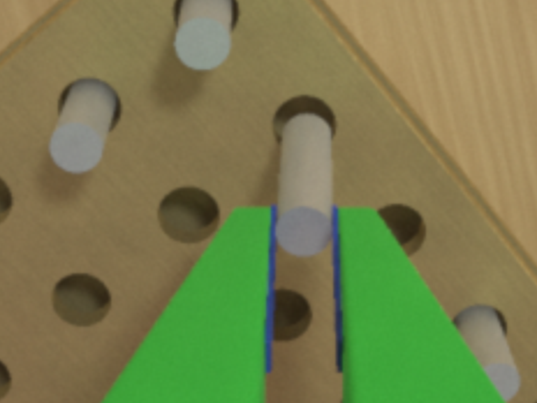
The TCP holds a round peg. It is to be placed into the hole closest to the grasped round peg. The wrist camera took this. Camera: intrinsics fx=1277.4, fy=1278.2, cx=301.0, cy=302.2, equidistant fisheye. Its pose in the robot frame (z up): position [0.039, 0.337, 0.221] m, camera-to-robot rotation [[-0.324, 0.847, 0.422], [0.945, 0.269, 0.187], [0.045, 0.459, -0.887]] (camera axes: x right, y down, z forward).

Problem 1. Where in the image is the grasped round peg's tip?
(306, 136)
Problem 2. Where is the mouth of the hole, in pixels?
(304, 125)
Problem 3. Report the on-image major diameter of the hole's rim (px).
64 px
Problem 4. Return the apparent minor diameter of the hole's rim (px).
60 px
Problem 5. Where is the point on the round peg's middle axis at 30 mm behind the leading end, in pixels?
(304, 222)
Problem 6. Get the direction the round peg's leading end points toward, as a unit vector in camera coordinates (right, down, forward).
[0.02, -0.53, 0.85]
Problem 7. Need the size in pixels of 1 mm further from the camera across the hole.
5.6
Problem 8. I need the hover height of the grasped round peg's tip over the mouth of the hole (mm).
2.3 mm
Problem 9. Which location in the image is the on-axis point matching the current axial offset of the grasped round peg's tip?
(304, 130)
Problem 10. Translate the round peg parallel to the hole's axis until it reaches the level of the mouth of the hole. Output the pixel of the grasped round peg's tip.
(306, 131)
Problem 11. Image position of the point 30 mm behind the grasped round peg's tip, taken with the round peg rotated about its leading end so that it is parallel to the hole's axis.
(316, 207)
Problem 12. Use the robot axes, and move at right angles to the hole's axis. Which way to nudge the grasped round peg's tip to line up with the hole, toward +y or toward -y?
-y
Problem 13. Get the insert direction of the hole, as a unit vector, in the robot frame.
[0.00, 0.00, -1.00]
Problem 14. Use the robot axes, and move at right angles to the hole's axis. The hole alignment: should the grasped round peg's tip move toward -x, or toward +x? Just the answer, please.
-x
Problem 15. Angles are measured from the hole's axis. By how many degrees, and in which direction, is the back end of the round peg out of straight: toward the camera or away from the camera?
4°, away from the camera
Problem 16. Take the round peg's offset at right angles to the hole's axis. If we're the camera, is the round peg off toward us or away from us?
away from us
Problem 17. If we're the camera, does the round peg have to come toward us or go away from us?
toward us
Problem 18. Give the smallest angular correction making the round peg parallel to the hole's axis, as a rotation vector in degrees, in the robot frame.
[-2, -6, 0]
